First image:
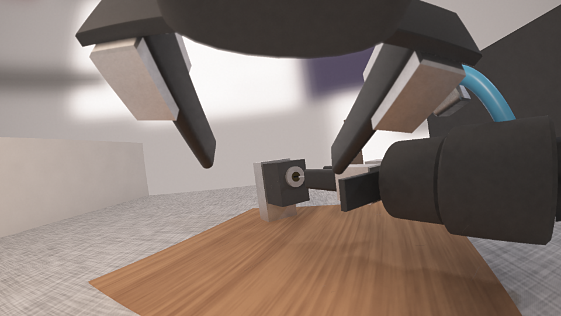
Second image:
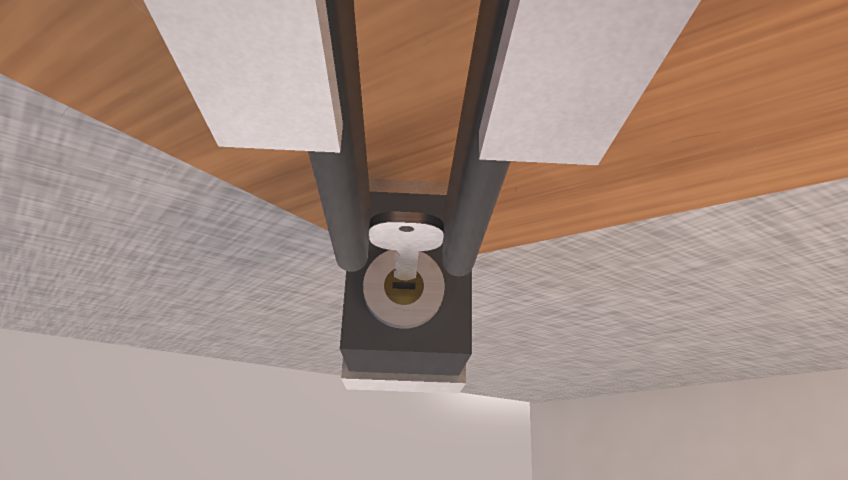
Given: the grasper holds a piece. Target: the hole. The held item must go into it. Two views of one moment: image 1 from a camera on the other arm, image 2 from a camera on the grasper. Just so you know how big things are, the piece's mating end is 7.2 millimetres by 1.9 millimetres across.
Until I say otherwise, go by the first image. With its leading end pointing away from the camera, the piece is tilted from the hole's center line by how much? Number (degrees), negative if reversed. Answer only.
0

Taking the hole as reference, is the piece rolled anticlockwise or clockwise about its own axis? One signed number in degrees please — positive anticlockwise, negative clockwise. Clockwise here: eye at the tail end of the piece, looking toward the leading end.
0

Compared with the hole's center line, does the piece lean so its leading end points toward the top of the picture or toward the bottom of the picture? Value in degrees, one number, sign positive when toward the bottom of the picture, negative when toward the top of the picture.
0
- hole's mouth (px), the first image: [296, 176]
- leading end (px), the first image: [299, 176]
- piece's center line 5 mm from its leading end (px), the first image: [301, 176]
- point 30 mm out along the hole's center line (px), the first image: [309, 177]
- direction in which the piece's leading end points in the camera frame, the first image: [-0.48, 0.05, 0.88]
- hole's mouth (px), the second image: [403, 285]
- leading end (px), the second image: [404, 277]
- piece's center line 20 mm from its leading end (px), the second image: [405, 255]
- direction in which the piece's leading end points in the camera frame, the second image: [-0.04, 0.37, 0.93]
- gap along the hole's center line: 8.4 mm
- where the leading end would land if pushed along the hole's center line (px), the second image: [403, 285]
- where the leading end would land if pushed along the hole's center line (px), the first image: [296, 176]
